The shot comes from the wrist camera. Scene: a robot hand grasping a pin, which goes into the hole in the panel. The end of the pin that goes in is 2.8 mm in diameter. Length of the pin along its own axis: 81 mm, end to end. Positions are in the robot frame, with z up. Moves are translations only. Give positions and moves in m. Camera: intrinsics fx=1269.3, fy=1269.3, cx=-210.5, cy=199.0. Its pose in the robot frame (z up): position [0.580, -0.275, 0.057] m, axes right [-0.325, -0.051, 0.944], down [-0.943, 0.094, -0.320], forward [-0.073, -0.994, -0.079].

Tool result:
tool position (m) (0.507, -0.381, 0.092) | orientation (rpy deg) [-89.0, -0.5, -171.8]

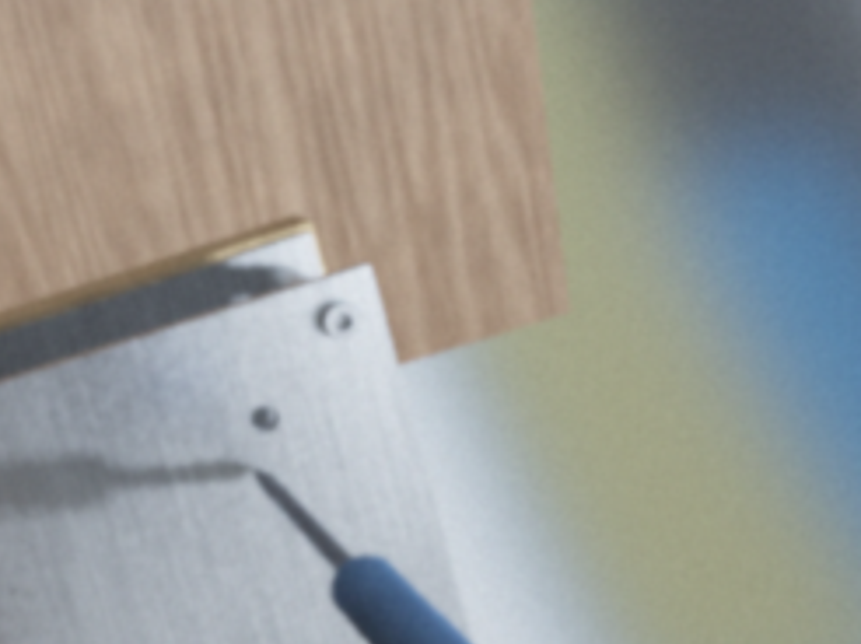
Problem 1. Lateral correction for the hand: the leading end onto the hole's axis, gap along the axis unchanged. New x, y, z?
(0.513, -0.380, 0.095)
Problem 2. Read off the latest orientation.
[-89.0, -0.5, -171.8]
